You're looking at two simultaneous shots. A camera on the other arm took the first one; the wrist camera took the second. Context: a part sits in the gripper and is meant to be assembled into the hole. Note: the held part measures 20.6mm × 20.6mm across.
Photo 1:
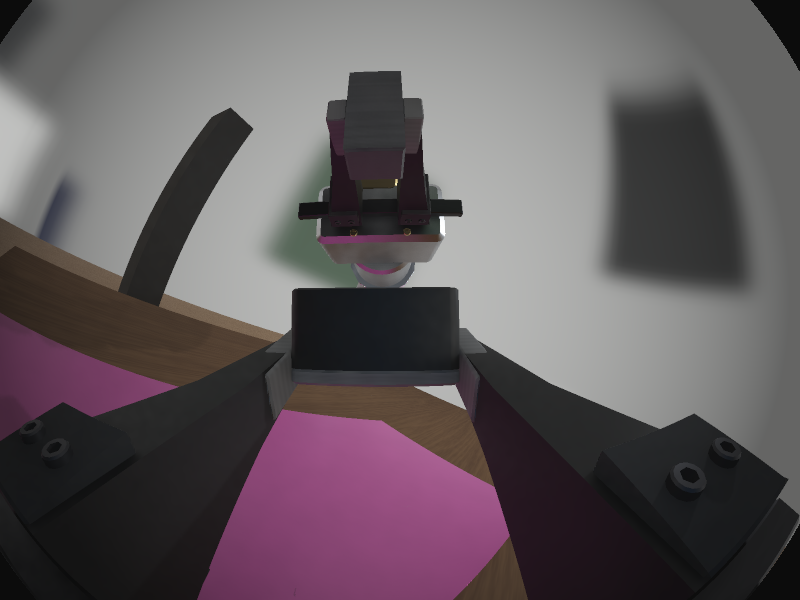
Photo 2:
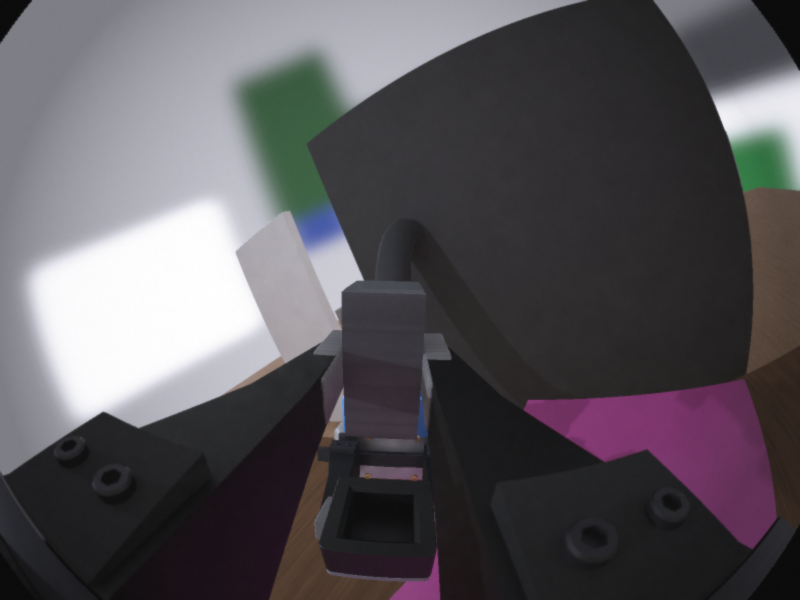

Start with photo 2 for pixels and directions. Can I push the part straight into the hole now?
Yes. It's lined up and straight, so slide it straight in.

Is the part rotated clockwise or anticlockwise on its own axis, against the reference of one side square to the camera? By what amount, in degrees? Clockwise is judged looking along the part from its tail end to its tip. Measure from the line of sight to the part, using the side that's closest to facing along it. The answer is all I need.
clockwise, 3 degrees
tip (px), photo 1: (375, 166)
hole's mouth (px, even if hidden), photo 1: (377, 297)
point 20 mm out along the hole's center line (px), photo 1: (377, 236)
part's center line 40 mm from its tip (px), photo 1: (375, 92)
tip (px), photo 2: (383, 421)
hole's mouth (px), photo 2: (380, 512)
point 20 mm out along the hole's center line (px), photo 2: (380, 480)
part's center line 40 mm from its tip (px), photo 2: (385, 297)
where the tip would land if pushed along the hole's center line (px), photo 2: (384, 512)
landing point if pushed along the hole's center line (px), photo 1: (373, 297)

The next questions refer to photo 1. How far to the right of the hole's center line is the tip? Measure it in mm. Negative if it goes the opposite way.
-1.2

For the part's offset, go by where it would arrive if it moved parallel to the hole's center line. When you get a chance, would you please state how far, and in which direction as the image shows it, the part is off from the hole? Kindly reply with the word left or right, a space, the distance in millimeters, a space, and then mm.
left 1.2 mm
